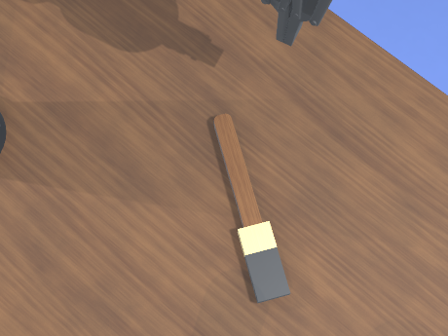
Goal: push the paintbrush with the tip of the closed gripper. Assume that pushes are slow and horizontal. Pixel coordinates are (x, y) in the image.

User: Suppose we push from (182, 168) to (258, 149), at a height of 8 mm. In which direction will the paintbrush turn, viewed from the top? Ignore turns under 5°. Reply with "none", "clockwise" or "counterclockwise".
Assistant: clockwise
